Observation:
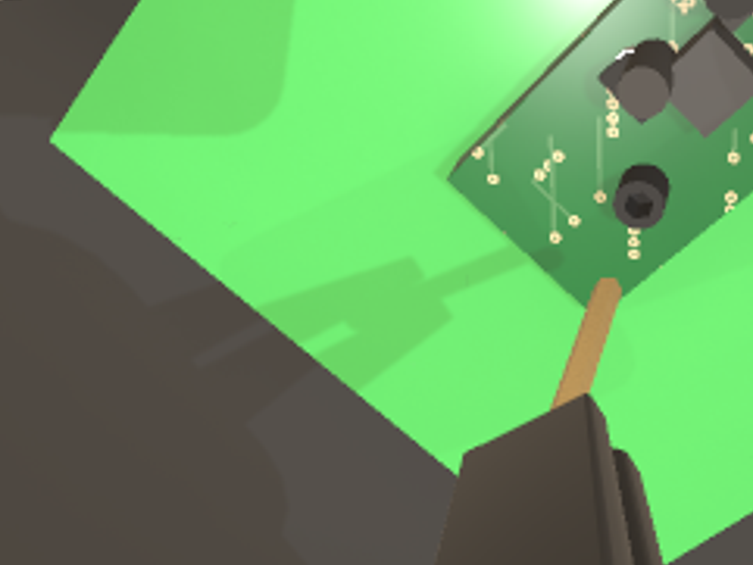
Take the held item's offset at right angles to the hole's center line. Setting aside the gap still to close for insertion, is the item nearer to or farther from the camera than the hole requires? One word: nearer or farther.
farther

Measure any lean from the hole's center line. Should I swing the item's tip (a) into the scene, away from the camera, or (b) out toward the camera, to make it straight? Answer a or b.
b

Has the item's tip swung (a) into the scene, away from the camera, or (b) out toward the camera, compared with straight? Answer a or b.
a

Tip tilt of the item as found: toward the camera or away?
As found, the tip is tilted 2° away from the camera.
